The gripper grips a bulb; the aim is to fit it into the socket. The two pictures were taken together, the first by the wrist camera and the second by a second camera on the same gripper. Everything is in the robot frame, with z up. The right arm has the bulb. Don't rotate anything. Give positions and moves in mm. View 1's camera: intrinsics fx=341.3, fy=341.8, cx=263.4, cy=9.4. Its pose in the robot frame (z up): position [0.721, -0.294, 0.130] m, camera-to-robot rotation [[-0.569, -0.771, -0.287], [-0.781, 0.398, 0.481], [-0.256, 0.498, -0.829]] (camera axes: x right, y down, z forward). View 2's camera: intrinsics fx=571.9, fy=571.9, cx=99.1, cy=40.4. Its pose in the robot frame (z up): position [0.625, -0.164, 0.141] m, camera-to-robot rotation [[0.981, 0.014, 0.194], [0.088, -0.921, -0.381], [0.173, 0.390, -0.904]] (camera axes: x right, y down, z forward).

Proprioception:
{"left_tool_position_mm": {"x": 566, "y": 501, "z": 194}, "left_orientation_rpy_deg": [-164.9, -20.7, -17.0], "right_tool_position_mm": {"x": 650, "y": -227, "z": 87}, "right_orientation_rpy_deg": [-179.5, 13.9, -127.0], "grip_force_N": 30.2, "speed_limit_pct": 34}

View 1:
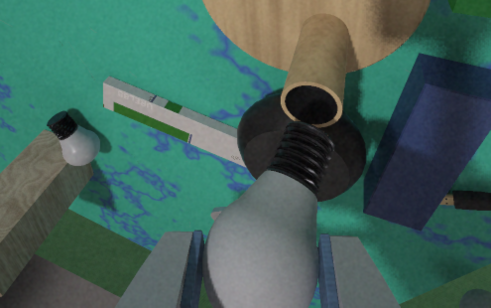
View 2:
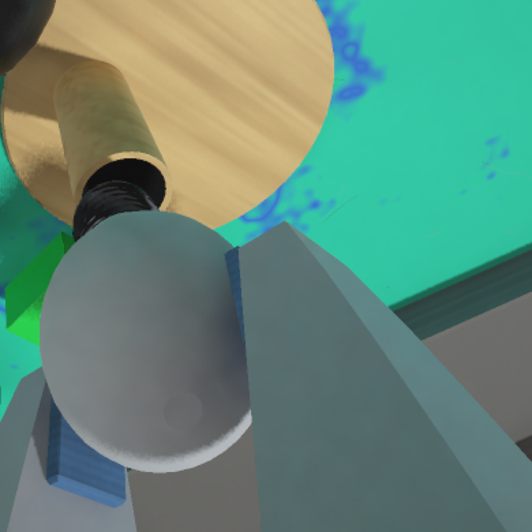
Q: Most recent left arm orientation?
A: [-164.9, -20.7, -17.0]
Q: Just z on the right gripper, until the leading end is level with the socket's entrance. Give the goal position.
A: {"x": 650, "y": -227, "z": 78}
